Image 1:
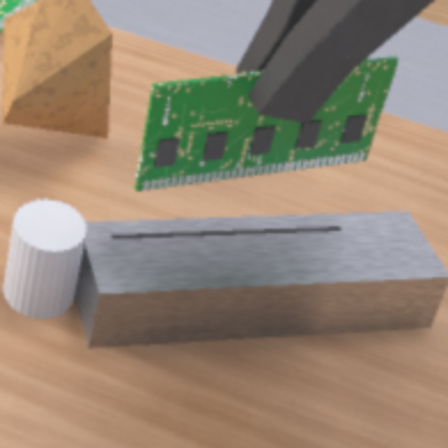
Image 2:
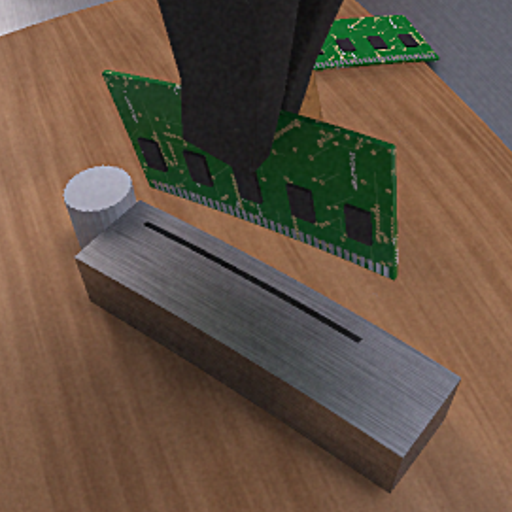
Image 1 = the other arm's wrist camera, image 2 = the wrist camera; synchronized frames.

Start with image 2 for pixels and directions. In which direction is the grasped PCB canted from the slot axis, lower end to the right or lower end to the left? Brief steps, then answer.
Lower end at [264, 225]
10 mm back along its center line: [257, 196]
If it were straight, that would be at [262, 195]
The difference has a component of 5.8 px to the left
At about 4.37 px/mm, that's 5.8 / 4.37 = 1.3 mm
Its tail end leans asin(1.3 / 10) = 7° that way, so its lower end points to the right
So: Right
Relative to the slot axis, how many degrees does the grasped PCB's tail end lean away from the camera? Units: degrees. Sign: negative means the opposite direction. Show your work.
If it were straight, the grasped PCB would be seen about 45° from end-on
It's seen about 43° from end-on
Its tail end leans 45 - 43 = 2° nearer to the camera, so its lower end points further from the camera
So: -2
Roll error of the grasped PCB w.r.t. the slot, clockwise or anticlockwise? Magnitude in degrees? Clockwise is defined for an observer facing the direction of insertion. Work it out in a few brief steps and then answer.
Across its lower end, its midline runs from [156, 187] to [390, 276]
Matched to the slot, that would run from [160, 182] to [386, 282]
So it's rolled about 3° anticlockwise
So: Anticlockwise, 3 deg
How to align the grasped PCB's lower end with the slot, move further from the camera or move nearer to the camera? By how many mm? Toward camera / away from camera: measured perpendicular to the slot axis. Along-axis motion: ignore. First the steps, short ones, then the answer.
Image 2: lower end at [264, 225], slot at [245, 275]
Image 1: lower end at [253, 174], slot at [229, 232]
Let g be the gap along the axis, d the offset away from image 2's camera, and s the offset to the right in image 2
s ≈ 5.4 mm
In image 2 it looks 12.1 mm out along the axis: 0.66 g + 0.75 d - 0.02 s = 12.1
In image 1 it looks 2.3 mm across the axis (right is positive): -0.93 d + 0.37 s = 2.3
Solving: g = 18.9 mm, d = -0.3 mm
So: Further, 0.3 mm
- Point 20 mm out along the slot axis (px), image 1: [243, 178]
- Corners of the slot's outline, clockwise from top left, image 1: [114, 234], [336, 226], [338, 231], [116, 239]
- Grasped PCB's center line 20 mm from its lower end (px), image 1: [265, 123]
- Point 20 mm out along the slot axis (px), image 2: [241, 221]
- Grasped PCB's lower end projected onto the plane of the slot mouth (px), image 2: [266, 275]
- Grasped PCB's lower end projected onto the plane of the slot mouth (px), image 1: [239, 224]
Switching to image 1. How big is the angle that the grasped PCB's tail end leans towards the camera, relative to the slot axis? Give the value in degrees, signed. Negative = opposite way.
8
